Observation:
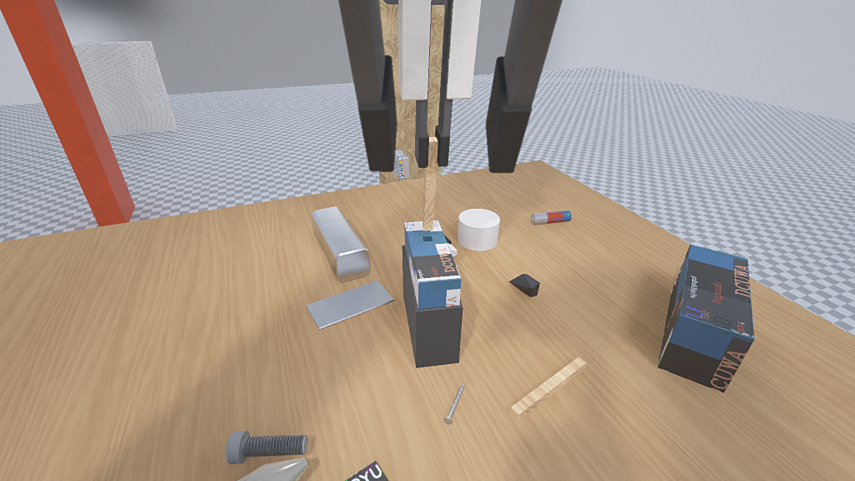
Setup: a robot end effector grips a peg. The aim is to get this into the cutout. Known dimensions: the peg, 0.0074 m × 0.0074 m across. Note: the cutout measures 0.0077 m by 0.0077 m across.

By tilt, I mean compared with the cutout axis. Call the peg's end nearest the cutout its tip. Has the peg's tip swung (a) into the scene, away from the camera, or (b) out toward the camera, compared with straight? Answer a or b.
a

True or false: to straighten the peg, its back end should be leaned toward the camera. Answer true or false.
false

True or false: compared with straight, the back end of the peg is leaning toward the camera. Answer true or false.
true

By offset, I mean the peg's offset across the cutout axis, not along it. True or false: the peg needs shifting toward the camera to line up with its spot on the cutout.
True

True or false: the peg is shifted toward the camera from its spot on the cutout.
False

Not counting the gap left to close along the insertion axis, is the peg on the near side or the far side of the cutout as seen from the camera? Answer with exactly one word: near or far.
far
